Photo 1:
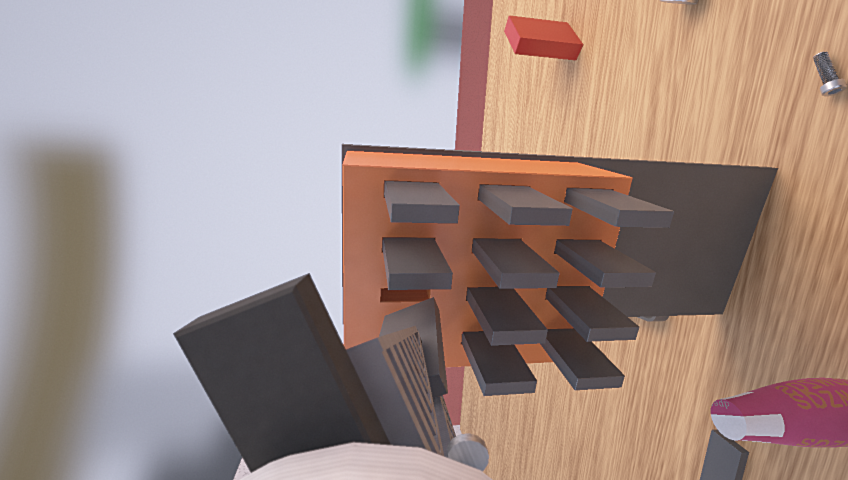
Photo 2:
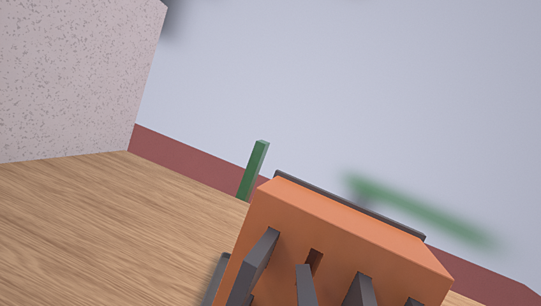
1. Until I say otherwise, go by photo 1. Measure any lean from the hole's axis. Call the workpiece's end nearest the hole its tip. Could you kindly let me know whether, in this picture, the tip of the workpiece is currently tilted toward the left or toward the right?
The tip is tilted toward the right.
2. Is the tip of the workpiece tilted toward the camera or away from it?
away
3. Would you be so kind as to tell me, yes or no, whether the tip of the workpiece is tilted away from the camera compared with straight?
Yes
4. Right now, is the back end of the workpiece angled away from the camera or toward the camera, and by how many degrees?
Toward the camera, 11 degrees
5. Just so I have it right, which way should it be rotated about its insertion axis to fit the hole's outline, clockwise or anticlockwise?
Clockwise
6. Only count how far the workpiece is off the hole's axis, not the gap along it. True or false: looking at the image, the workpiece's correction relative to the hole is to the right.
False
